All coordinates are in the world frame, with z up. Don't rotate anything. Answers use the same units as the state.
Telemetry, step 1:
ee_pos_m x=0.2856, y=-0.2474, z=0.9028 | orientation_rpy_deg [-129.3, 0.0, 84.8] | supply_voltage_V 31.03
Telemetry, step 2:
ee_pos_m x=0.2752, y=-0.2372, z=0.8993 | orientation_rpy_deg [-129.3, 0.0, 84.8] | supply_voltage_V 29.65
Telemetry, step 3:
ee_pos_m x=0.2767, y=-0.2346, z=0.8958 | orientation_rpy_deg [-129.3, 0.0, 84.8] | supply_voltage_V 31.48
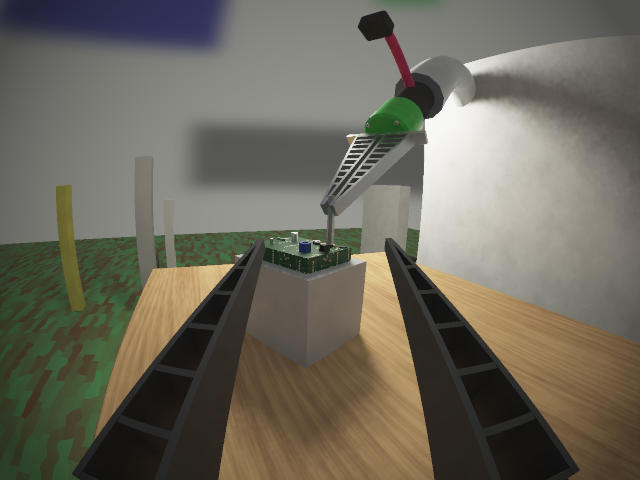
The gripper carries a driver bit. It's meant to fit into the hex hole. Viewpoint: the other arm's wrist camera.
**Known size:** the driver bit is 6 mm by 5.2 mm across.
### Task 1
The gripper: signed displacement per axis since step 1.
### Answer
x=-0.0089, y=0.0128, z=-0.0070

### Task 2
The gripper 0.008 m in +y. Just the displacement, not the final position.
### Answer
x=0.0000, y=0.0080, z=0.0000
